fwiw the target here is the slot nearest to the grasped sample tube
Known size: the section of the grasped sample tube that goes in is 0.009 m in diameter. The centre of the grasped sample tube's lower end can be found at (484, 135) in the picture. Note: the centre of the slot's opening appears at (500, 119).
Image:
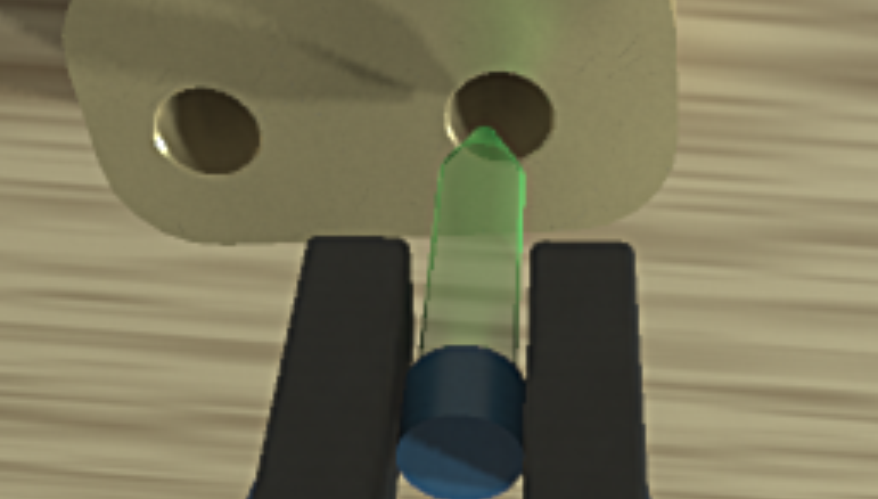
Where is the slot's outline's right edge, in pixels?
(552, 125)
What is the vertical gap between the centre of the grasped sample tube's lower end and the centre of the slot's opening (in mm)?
4.9 mm
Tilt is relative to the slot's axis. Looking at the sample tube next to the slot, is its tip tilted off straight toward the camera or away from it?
Its tip is tilted off toward the camera.
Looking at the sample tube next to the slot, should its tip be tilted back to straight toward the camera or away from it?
Its tip should be tilted back away from the camera.
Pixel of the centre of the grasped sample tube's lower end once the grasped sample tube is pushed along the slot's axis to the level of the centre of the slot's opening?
(487, 111)
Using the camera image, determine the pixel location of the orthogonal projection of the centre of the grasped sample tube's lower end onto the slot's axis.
(497, 143)
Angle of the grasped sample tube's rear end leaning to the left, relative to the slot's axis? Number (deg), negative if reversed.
-1
